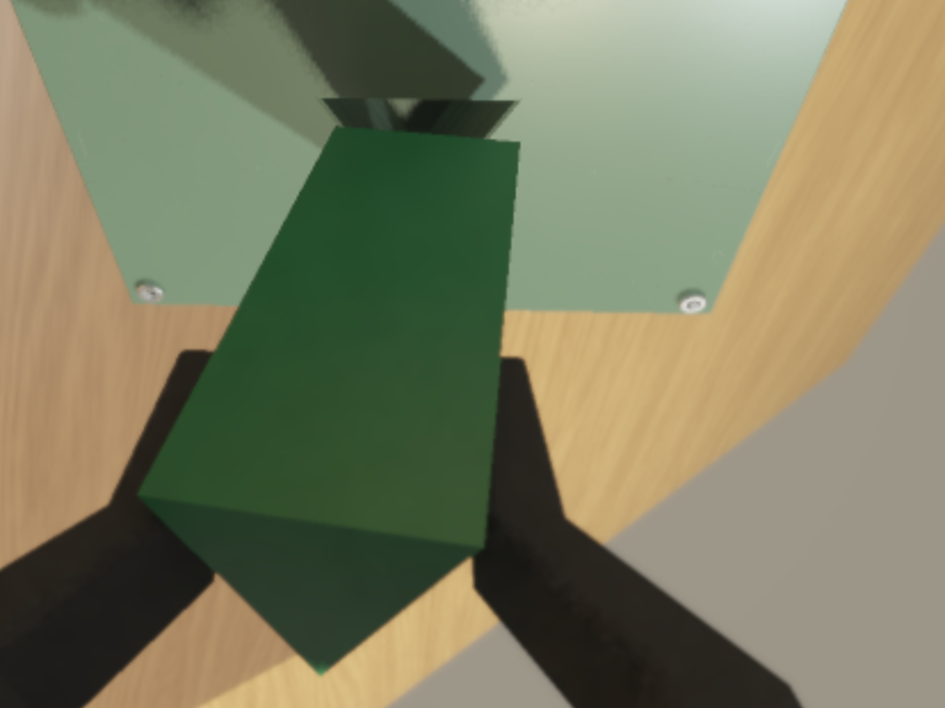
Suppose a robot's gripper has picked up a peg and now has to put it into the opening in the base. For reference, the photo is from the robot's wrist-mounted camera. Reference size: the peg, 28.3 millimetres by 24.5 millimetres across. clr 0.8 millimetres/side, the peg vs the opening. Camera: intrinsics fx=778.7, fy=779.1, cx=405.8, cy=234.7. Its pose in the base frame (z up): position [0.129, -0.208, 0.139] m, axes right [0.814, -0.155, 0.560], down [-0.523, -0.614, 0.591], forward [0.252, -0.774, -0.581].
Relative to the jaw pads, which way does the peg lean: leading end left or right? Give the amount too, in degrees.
8° right
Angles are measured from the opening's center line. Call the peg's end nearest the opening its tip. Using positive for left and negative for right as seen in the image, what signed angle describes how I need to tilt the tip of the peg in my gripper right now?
8°
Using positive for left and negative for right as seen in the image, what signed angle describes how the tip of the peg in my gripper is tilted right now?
-8°
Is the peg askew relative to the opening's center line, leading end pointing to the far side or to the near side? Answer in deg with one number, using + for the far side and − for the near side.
12
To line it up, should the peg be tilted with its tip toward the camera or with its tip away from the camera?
Tilt it 12° with its tip toward the camera.
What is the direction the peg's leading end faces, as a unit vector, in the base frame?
[0.63, -0.32, -0.71]
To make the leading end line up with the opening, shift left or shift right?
left
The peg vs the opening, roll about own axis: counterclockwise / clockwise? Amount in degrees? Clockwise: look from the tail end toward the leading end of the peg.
0°
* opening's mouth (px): (417, 145)
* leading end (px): (425, 180)
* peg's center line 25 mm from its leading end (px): (397, 275)
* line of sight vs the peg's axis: 31°
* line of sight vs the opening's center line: 39°
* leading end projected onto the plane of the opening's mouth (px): (425, 140)
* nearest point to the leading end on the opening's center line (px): (416, 185)
